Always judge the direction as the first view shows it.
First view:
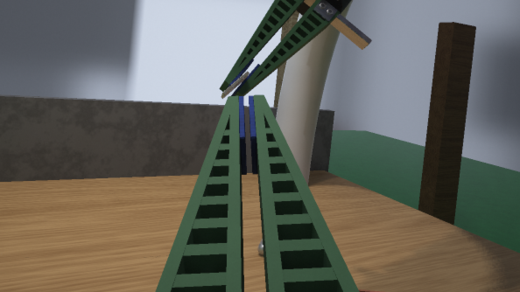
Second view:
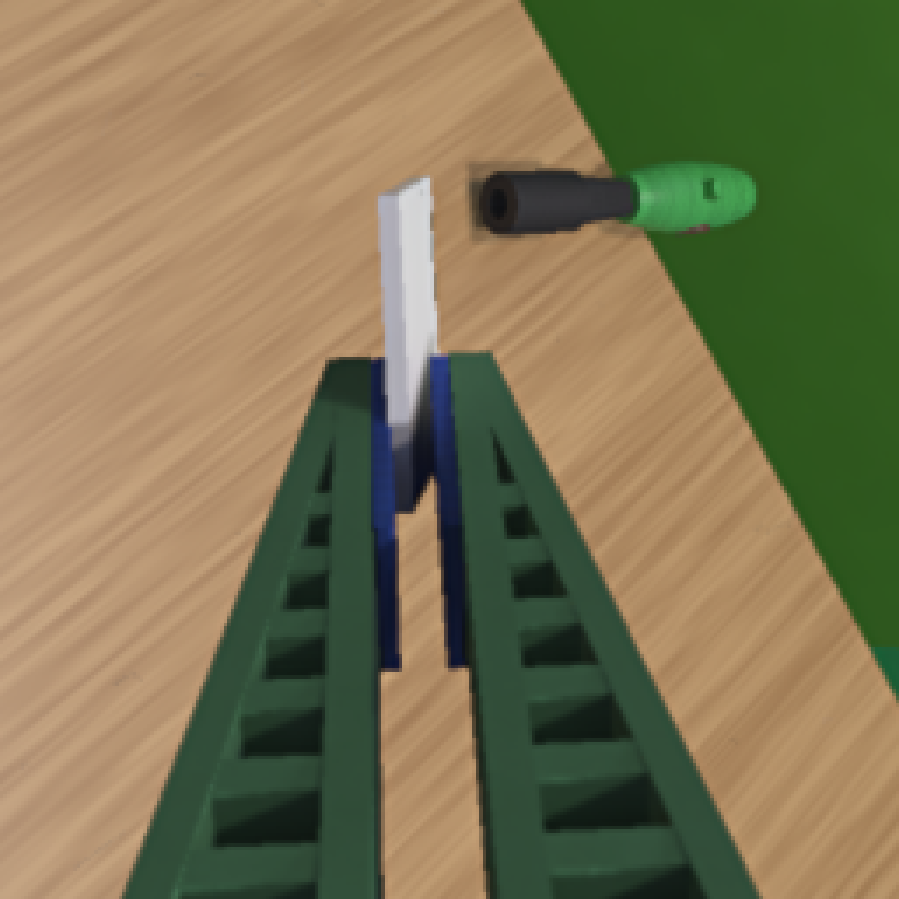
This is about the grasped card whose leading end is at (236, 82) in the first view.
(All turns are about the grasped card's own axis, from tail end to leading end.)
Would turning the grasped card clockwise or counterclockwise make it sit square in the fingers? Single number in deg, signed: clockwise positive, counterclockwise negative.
-8.4
